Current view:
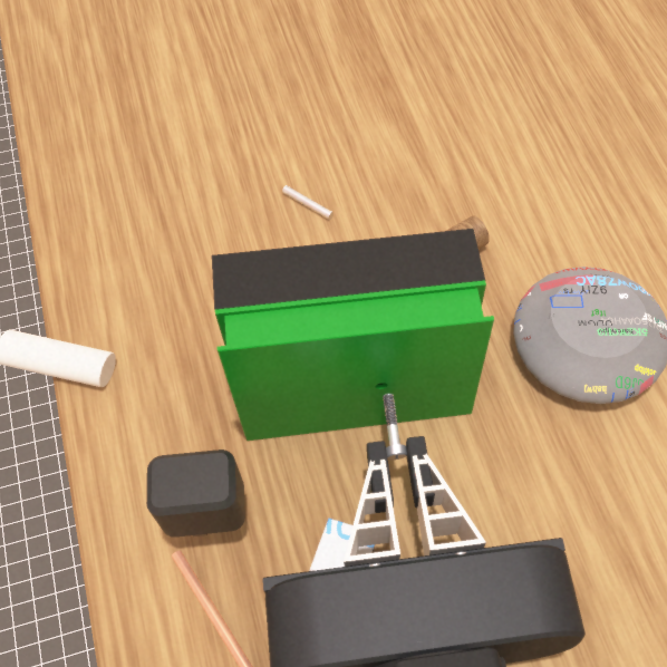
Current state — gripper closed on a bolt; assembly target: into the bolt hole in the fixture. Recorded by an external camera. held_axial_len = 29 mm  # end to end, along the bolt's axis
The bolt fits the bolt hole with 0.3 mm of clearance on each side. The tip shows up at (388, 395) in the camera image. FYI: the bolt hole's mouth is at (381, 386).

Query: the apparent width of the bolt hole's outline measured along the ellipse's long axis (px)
12
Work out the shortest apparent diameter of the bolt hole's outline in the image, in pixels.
6
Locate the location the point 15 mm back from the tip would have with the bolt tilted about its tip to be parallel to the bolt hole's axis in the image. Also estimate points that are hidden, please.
(392, 425)
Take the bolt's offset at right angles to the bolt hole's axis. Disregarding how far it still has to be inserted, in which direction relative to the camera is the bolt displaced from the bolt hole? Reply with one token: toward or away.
away
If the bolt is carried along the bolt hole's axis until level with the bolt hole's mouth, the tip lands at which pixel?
(387, 391)
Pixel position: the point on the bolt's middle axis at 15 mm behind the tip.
(392, 426)
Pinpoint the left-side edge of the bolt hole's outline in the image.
(375, 387)
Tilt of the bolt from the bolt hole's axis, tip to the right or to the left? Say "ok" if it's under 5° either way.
ok
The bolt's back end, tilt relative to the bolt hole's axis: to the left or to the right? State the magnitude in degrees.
1° left
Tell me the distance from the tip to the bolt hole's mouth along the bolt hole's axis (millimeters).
2
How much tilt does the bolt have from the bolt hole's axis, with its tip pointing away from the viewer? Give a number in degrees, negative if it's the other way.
-8
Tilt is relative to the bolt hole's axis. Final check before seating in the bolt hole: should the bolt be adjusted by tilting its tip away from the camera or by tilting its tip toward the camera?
It should be adjusted by tilting its tip 8° away from the camera.
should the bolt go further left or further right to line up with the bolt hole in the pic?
further left
